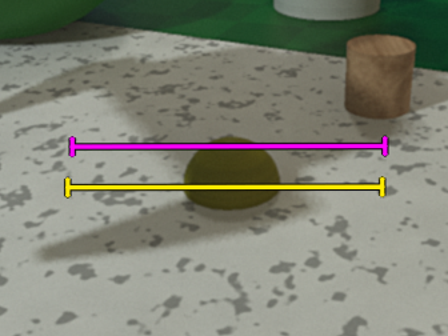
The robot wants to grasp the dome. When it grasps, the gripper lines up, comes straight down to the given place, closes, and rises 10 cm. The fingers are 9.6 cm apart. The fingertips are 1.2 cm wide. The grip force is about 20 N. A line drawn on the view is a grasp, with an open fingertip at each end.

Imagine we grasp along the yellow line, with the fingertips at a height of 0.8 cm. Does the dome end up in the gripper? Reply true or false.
false
